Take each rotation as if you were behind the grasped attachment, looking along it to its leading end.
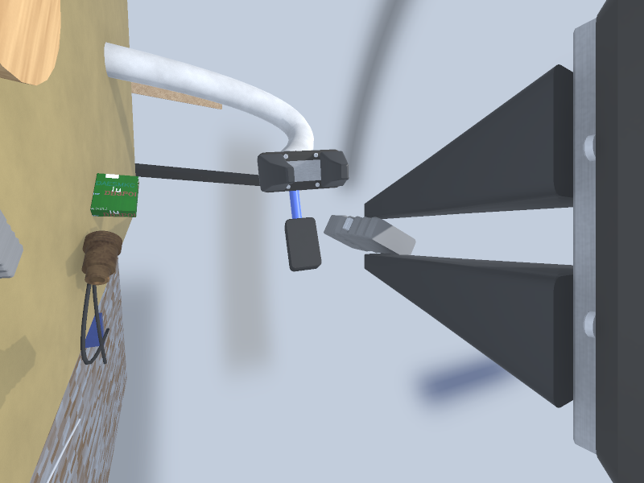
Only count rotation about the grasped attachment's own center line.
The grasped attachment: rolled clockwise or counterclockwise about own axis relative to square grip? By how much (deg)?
25° clockwise
